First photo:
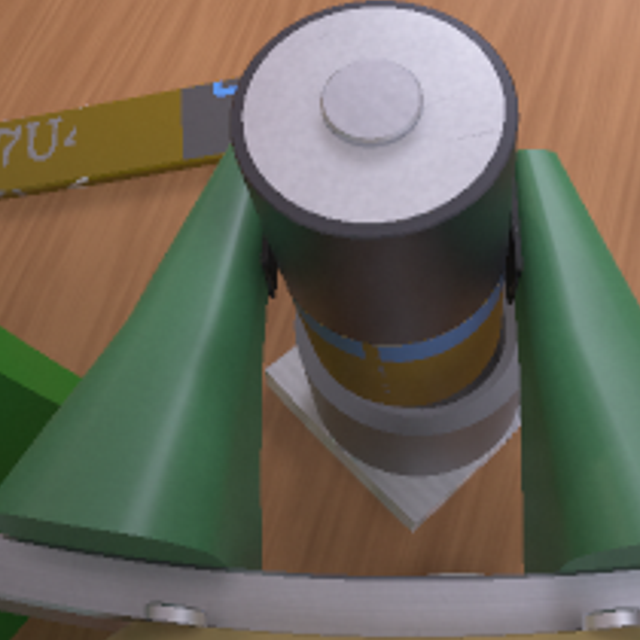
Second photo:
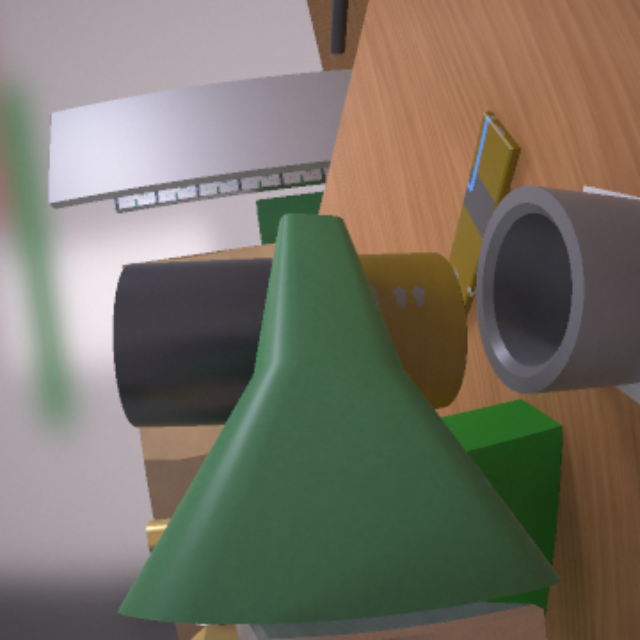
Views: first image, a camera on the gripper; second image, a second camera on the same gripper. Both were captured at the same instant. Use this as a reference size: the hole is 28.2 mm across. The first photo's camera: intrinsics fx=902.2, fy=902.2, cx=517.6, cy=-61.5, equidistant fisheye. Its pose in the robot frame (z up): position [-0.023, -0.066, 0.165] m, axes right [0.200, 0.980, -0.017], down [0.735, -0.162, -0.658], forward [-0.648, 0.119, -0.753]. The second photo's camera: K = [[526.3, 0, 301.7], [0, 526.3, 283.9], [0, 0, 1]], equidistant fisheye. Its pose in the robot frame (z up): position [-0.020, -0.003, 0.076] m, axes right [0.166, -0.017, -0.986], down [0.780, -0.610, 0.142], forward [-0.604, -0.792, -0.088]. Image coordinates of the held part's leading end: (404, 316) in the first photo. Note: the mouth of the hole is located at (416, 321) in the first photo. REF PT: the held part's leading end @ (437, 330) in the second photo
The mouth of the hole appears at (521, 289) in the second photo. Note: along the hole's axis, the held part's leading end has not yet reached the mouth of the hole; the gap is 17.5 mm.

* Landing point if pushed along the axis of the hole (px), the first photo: (405, 362)
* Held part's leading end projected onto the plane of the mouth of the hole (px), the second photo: (526, 328)
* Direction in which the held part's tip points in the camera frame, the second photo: [0.99, -0.04, 0.11]

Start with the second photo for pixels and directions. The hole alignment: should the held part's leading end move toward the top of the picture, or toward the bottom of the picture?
Up

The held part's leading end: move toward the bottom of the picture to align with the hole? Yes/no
No

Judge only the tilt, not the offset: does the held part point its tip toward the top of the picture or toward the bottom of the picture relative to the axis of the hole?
Up

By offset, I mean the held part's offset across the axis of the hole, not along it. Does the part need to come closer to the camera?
No.
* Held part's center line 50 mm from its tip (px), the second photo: (131, 345)
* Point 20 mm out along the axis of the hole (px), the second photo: (420, 288)

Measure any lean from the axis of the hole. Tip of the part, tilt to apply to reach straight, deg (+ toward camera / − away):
-2°
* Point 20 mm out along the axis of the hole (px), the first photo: (416, 263)
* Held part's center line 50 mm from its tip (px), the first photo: (372, 106)
